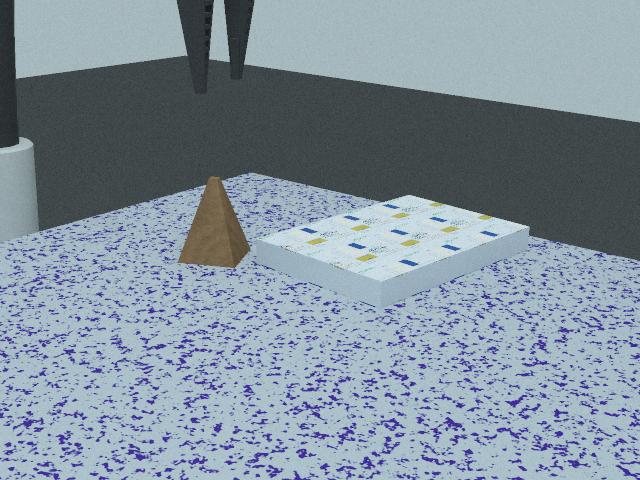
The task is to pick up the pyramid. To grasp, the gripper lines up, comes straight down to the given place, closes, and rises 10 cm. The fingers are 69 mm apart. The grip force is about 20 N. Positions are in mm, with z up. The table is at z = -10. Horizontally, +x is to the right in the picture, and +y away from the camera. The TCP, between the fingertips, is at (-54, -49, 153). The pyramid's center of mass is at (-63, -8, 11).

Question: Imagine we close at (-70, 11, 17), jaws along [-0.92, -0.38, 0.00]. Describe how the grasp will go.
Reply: It slips out as the fingers close.
